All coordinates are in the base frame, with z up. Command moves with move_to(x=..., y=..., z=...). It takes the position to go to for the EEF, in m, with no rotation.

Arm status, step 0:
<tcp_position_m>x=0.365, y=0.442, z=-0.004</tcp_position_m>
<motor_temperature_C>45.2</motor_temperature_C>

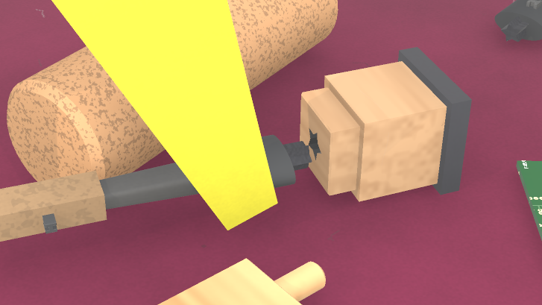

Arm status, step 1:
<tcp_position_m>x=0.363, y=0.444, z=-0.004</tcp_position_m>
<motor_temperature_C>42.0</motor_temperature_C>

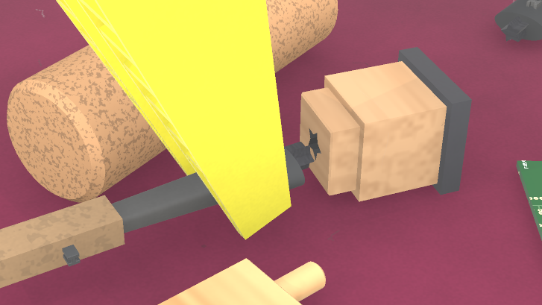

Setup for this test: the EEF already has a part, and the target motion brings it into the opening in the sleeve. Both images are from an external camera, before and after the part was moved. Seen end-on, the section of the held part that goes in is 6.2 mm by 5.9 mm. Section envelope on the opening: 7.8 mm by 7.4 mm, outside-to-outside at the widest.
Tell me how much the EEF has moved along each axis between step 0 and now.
x=-0.002, y=0.002, z=0.000
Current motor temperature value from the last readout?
42.0 C
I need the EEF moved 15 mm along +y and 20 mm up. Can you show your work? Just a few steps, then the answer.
Now at x=0.363, y=0.444, z=-0.004
Move by x=0.000, y=0.015, z=0.020
x: 0.363 + 0.000 = 0.363
y: 0.444 + 0.015 = 0.459
z: -0.004 + 0.020 = 0.016
Answer: move_to(x=0.363, y=0.459, z=0.016)
